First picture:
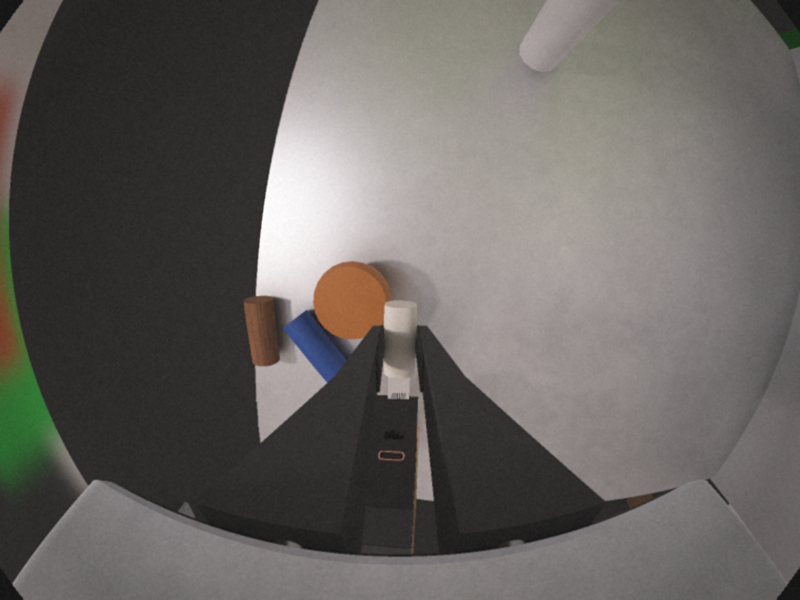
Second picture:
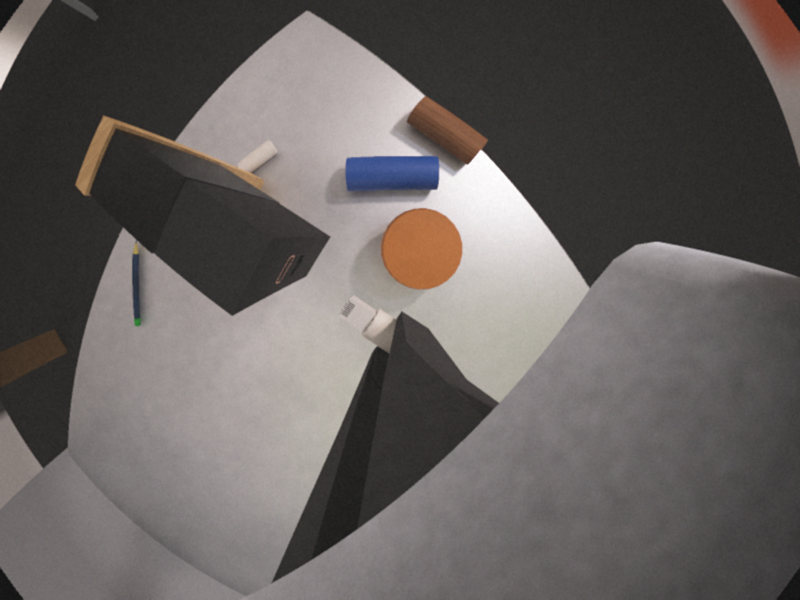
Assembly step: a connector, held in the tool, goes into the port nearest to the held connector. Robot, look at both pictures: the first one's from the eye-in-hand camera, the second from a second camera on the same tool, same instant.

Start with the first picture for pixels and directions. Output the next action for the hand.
Twist the connector 4° clockwise, as seen from its back end. Shift the connector 2.7 mm left and 1.8 mm away from the camera. Then push it straight in.
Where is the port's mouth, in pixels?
(394, 435)
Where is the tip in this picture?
(398, 395)
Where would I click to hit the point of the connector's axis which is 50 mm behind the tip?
(400, 311)
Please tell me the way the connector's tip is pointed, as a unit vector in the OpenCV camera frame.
[-0.03, 0.96, 0.26]
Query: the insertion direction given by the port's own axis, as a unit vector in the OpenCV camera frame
[0.00, 0.96, 0.27]
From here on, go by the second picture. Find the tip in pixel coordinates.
(345, 305)
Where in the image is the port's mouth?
(296, 265)
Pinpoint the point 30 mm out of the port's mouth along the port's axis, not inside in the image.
(345, 297)
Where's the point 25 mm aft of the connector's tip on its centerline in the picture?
(386, 332)
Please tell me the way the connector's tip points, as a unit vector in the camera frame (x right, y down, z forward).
[-0.81, -0.56, -0.16]
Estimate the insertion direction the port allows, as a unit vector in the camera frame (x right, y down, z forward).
[-0.83, -0.54, -0.15]
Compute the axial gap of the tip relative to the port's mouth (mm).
31.9 mm
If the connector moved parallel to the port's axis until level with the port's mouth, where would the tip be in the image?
(293, 270)
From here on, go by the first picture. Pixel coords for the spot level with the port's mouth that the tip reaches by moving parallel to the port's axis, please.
(398, 437)
